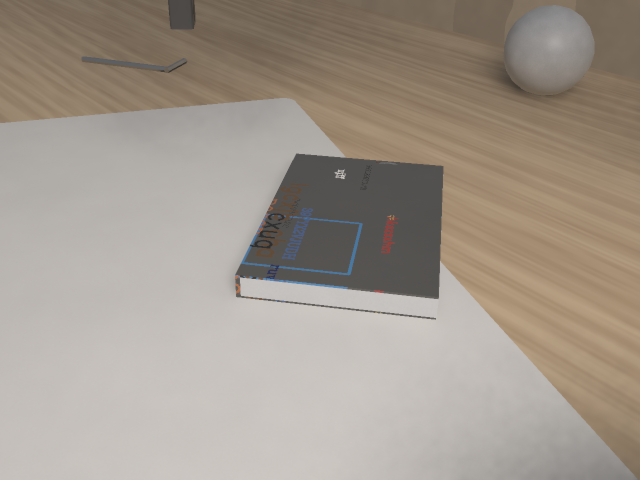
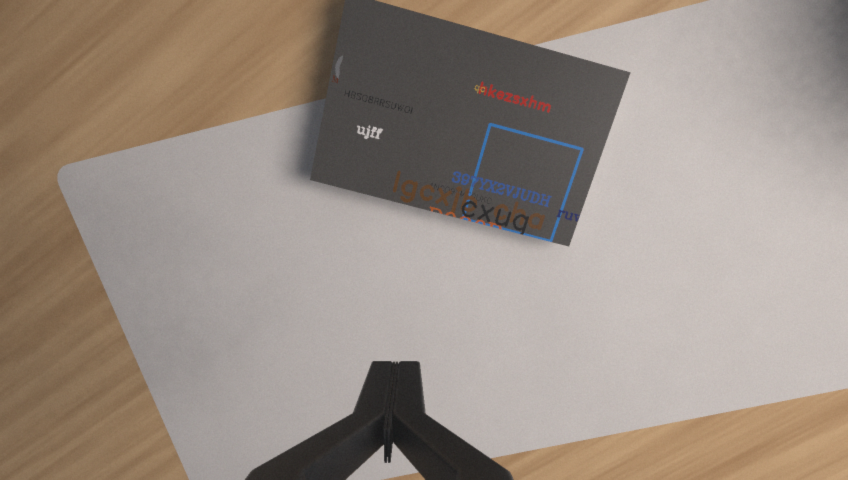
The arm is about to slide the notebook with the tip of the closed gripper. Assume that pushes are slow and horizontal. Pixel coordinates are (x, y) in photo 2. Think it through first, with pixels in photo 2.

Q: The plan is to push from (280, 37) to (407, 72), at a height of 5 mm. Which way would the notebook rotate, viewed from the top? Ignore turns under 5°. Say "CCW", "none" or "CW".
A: Center of mass: (464, 127)
Looking along the push, its line passes 18 mm left of the center of mass.
Pushing on the left turns it clockwise.
Answer: CW
